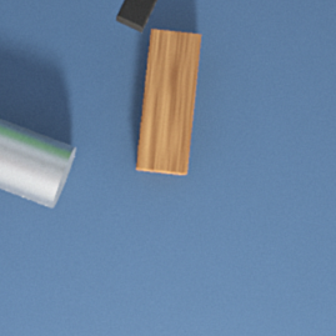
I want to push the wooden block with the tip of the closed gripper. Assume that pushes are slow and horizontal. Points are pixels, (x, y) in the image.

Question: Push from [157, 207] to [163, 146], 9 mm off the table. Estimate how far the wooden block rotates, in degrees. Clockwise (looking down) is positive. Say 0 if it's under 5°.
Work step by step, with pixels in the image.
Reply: In the image, it goes mostly up.
The center of mass is at [168, 103].
The push's line passes through the center of mass.
Pushing up, through the center of mass, slides it with almost no turn.
Answer: 0
